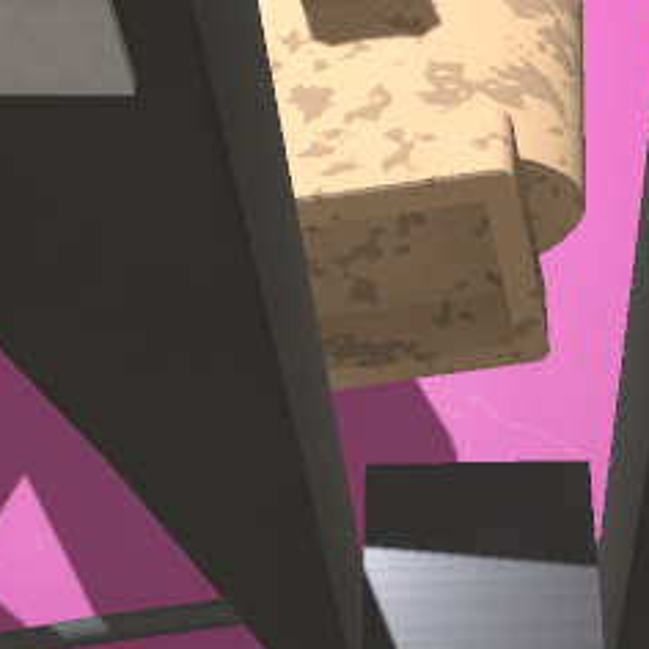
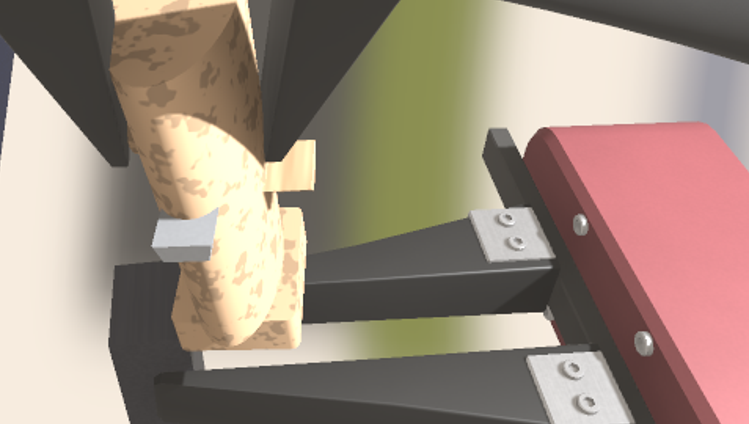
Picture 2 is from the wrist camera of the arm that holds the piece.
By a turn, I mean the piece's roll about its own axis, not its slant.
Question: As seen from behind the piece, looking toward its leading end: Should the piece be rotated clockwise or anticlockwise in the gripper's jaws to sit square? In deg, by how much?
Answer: anticlockwise, 10°
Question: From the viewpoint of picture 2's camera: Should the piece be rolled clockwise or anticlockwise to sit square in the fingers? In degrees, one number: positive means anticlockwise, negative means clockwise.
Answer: +10
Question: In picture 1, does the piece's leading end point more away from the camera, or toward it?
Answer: toward
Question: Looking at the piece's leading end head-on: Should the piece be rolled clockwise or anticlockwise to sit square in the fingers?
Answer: clockwise
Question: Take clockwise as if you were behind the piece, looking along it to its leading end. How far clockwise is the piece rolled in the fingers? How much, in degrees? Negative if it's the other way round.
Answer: +10
